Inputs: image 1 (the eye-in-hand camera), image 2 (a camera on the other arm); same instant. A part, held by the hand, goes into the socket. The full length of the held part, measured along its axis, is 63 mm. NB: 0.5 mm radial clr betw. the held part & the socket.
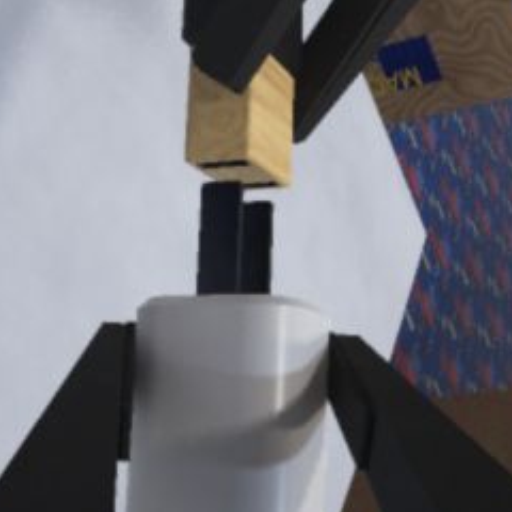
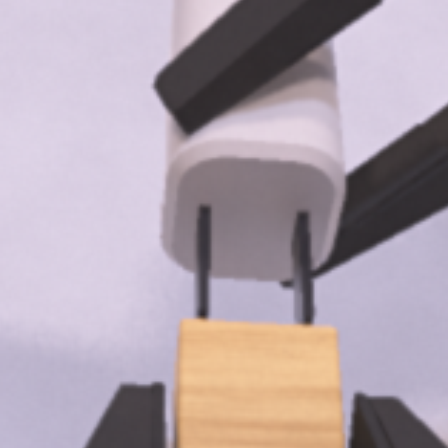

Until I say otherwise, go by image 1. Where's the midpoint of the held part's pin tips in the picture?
(238, 191)
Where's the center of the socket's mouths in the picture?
(239, 175)
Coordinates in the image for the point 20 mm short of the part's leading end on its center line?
(233, 320)
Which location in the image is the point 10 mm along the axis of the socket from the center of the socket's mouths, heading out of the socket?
(236, 238)
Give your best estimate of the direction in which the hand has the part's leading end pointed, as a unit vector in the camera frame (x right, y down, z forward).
[0.05, -0.94, 0.34]
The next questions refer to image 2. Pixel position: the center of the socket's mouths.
(254, 348)
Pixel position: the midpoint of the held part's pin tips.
(253, 330)
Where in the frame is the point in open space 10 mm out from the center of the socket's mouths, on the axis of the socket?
(253, 283)
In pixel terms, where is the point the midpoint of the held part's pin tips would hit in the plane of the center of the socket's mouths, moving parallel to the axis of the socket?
(254, 348)
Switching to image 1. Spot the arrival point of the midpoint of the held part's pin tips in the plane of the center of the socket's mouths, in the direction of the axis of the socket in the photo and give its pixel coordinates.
(239, 175)
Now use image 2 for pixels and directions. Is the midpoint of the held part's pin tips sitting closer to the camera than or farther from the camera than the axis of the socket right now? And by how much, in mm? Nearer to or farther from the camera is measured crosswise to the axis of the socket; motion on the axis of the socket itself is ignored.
0.0 mm
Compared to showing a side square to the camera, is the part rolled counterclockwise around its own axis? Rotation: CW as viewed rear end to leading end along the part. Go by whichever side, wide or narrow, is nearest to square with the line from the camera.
yes
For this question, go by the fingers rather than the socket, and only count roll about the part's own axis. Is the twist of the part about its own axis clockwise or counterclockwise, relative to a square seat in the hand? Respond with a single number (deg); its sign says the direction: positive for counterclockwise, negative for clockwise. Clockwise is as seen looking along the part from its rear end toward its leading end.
29
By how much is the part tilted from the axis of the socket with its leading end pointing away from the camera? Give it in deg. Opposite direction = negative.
0
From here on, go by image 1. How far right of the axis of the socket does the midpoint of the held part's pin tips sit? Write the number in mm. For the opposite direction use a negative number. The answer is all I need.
0.0
